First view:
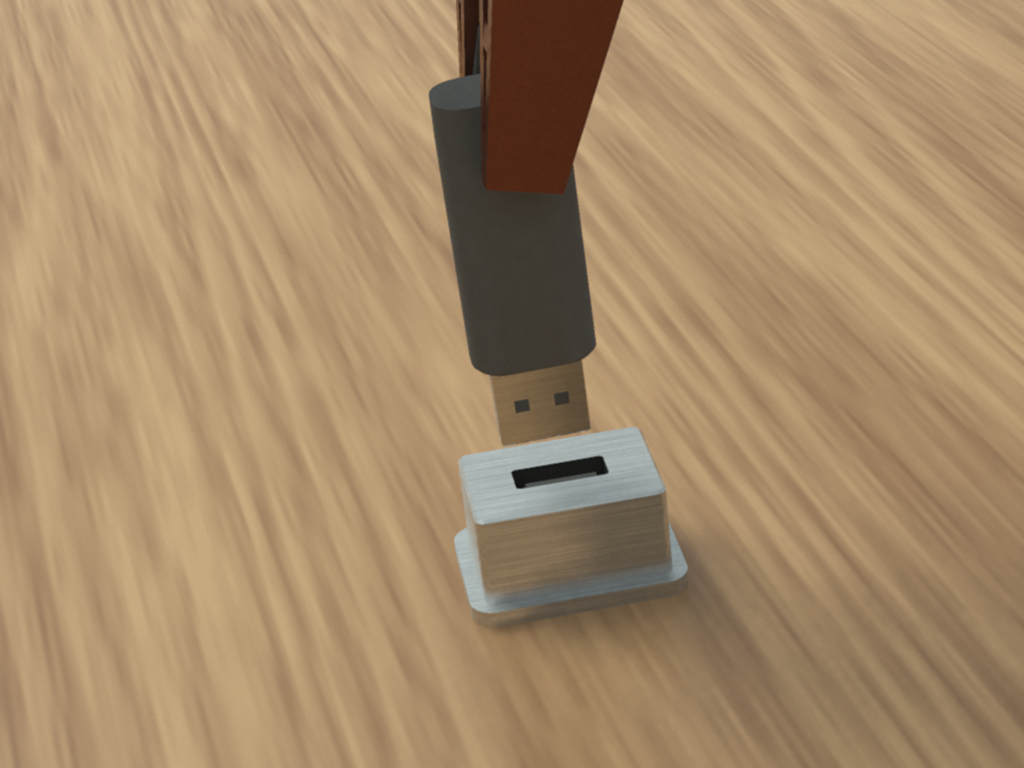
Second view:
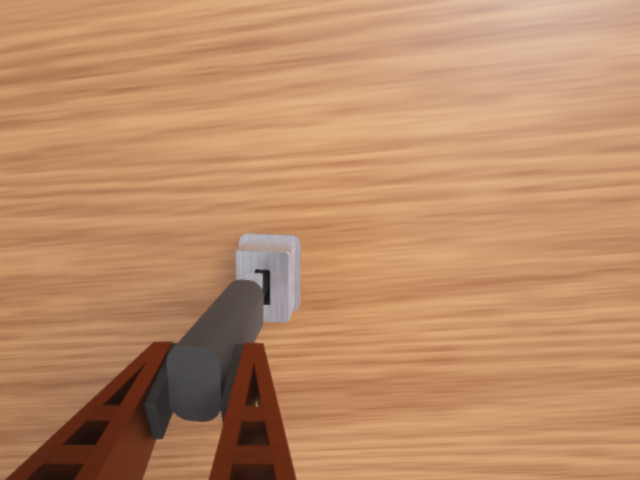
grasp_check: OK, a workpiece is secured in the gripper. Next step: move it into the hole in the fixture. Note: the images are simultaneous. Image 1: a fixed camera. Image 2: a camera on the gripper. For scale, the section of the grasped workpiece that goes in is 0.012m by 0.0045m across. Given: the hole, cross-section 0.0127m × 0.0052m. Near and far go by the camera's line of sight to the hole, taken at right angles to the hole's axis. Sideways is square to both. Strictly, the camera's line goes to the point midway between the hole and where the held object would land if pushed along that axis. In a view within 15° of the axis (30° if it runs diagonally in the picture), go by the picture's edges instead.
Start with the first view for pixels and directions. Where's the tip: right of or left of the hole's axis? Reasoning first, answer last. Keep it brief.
Tip at (544, 430), hole at (559, 472)
Gap along the axis ≈ 7.1 mm
Pushed straight in, it lands at (549, 476)
Its miss has a component of 10.6 px left
Scale that way ≈ 7.46 px/mm
Offset = 10.6 / 7.46 = 1.4 mm
Answer: left
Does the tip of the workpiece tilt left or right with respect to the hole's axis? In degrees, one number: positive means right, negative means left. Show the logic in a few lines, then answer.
Tip at (544, 430)
30 mm back along its center line: (515, 228)
If it were straight, that would be at (521, 225)
The difference has a component of 6.6 px left
At about 7.94 px/mm, that's 6.6 / 7.94 = 0.8 mm
Its rear end leans asin(0.8 / 30) = 2° that way, so its tip points right
Answer: 2
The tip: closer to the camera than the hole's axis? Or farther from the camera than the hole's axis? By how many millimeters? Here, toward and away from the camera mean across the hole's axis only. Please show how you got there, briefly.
The first view: tip at (544, 430), hole at (559, 472)
The second view: tip at (255, 291), hole at (262, 287)
Let g be the gap along the axis, d the offset away from the first view's camera, and s the offset to the right in the first view
s ≈ -1.4 mm
In the first view it looks 5.6 mm out along the axis: 0.86 g + 0.51 d = 5.6
In the second view it looks -1.4 mm across the axis (right is positive): 0.94 d + 0.35 s = -1.4
Solving: g = 7.1 mm, d = -1.0 mm
Answer: 1.0 mm closer
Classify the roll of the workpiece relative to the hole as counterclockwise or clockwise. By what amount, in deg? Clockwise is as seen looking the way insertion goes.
1° clockwise
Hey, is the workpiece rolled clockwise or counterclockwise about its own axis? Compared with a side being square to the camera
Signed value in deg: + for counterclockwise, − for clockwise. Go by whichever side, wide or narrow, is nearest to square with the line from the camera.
5
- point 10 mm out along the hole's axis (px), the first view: (552, 407)
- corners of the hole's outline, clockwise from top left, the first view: (510, 470), (602, 454), (609, 473), (516, 489)
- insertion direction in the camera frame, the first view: [0.10, 0.87, 0.48]
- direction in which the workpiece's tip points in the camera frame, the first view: [0.13, 0.86, 0.50]
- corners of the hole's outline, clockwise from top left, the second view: (254, 269), (270, 269), (270, 305), (255, 304)
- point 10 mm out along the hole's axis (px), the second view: (256, 299)
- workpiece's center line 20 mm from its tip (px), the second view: (237, 318)
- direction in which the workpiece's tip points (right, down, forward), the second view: [0.07, -0.23, 0.97]
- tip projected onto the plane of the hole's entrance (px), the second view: (260, 283)
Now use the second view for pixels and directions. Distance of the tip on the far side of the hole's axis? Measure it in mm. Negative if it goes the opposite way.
-1.0
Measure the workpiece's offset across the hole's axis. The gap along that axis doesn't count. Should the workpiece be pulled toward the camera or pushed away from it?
pushed
